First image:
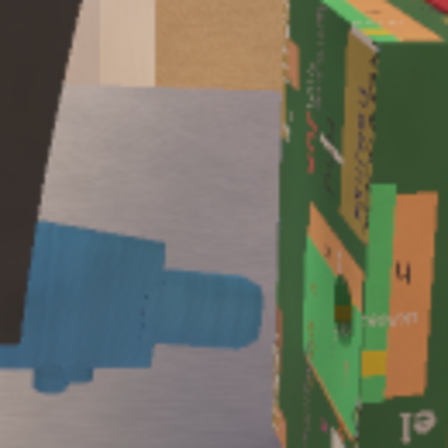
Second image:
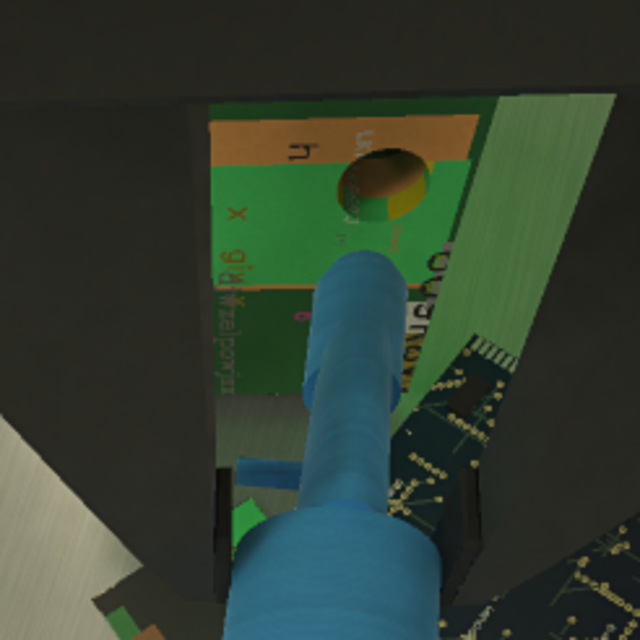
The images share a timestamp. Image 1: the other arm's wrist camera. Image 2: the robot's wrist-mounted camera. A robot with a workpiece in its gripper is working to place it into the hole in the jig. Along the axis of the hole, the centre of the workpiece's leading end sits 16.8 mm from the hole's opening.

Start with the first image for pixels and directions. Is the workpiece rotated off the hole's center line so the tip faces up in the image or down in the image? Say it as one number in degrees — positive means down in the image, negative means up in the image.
9
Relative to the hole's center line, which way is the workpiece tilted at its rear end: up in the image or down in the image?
Up
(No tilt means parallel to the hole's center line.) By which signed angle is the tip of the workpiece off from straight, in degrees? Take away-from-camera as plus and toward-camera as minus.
-2°
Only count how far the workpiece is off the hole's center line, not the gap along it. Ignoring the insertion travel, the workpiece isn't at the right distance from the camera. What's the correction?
Bring it closer to the camera.
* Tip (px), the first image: [258, 314]
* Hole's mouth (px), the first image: [343, 311]
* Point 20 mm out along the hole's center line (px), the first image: [245, 318]
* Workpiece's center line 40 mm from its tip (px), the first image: [55, 297]
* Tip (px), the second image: [362, 278]
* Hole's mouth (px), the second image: [382, 187]
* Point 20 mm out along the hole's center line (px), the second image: [384, 292]
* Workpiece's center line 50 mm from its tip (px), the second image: [337, 545]
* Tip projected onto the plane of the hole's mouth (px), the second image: [361, 191]
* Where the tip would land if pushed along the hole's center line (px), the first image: [338, 308]
